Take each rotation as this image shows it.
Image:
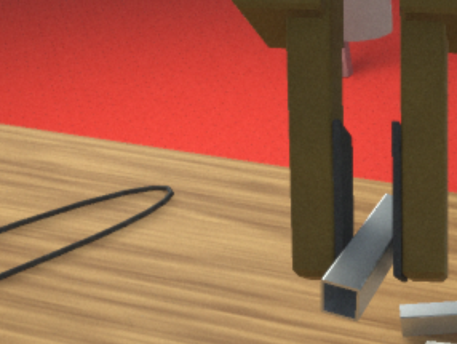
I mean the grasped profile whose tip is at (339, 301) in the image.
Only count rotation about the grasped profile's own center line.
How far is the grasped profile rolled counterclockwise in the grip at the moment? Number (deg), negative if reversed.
-11
